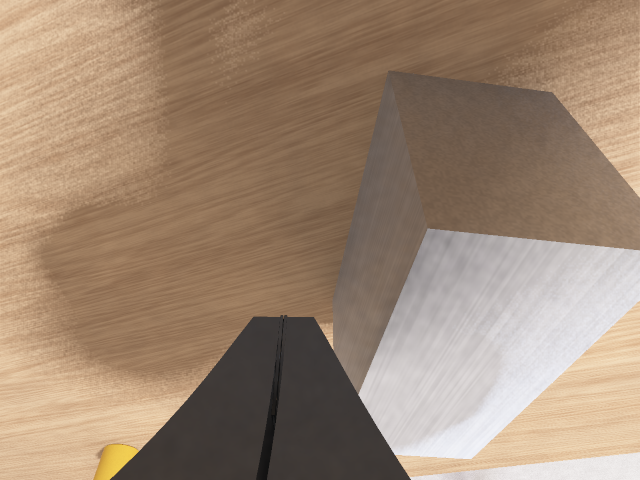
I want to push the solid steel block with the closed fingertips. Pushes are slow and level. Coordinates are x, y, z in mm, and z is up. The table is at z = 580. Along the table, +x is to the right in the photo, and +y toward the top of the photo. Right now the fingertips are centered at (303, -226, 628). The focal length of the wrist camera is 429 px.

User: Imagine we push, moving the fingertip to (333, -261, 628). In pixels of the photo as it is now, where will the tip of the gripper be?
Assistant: (384, 388)

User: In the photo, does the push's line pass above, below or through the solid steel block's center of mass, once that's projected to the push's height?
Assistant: Below it

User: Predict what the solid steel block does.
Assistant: It slides, and turns counterclockwise by about 25° (seen from above).

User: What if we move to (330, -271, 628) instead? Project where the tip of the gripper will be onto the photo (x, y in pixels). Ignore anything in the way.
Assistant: (370, 401)

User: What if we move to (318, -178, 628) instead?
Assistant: (352, 179)
